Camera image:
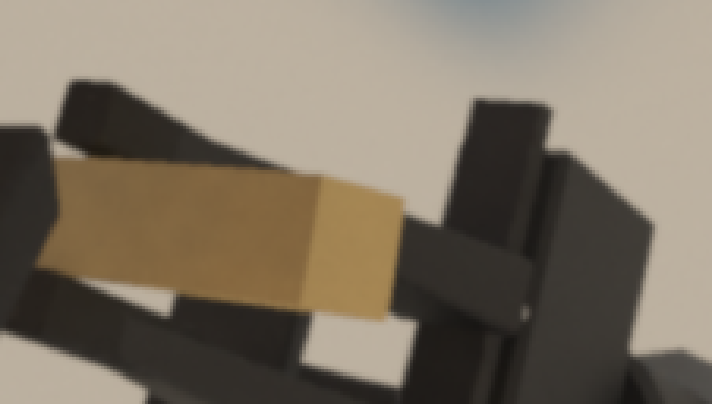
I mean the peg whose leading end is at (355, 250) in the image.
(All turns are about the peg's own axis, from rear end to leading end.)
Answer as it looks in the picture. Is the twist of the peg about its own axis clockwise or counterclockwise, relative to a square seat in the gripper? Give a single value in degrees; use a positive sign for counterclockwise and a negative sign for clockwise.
8

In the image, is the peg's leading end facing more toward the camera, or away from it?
toward

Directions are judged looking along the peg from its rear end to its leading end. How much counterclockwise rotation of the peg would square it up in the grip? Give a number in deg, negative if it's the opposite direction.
8

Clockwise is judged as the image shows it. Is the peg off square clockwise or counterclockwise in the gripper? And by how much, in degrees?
counterclockwise, 8°
